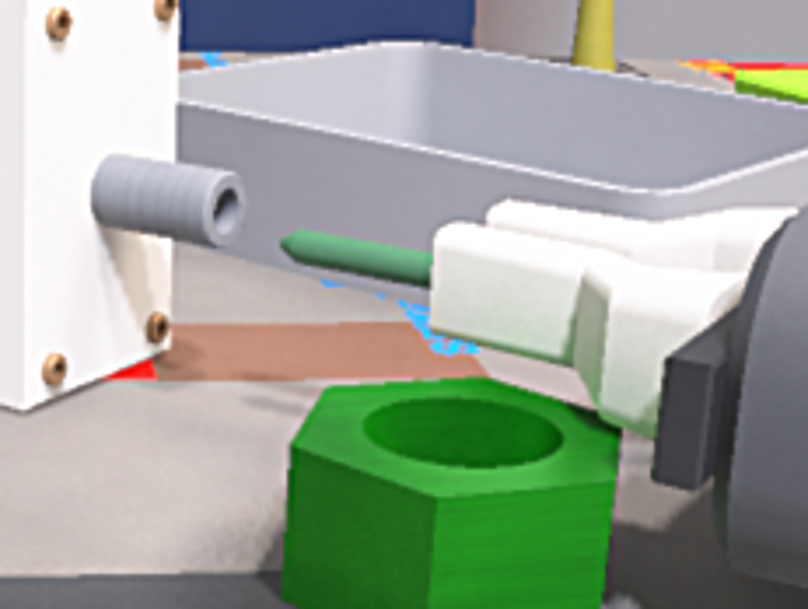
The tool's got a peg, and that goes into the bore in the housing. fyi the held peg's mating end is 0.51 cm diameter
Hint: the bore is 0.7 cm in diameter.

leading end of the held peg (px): [281, 243]
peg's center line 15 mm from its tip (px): [371, 260]
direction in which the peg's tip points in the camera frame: [-0.81, -0.16, 0.57]
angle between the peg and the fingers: 0 degrees
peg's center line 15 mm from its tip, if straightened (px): [370, 260]
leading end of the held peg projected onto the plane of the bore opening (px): [225, 232]
